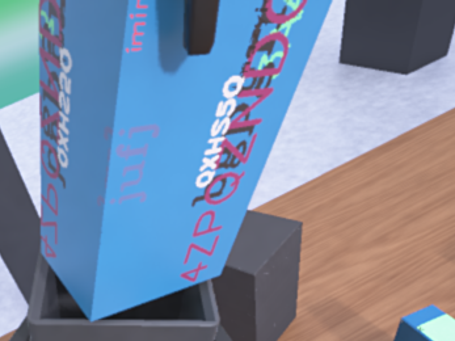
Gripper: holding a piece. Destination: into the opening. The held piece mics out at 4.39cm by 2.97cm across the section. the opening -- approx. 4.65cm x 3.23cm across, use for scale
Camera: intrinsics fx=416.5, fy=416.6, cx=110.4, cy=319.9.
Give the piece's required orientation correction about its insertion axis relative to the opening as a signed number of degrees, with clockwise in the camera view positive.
31°

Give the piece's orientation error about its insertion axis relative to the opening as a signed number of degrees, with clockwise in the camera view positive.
-31°

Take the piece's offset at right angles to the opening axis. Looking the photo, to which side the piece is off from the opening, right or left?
Right

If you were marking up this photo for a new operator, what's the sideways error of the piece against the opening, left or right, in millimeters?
Right, 2.5 mm

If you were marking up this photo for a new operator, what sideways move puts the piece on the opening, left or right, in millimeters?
Left, 2.5 mm

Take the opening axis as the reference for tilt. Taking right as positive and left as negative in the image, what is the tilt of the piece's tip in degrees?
-6°

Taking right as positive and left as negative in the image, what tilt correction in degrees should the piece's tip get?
6°
